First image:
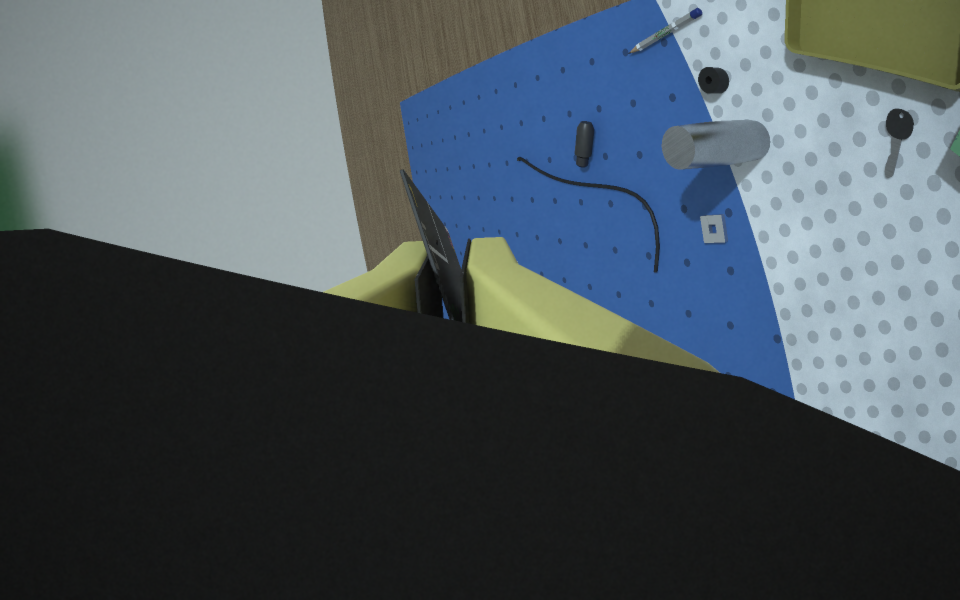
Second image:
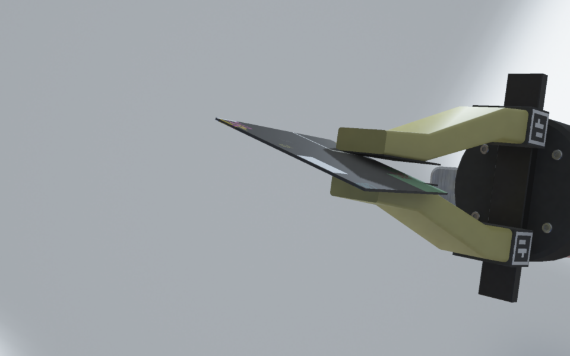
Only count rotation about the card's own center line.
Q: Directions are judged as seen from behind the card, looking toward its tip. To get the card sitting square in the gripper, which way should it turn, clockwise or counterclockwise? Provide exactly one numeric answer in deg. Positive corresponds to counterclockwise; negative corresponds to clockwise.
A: -17
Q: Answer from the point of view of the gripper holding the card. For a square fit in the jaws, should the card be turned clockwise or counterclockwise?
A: Clockwise
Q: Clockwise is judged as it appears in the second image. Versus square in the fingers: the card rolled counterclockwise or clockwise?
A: Clockwise
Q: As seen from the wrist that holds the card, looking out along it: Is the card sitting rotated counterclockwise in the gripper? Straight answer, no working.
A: Yes
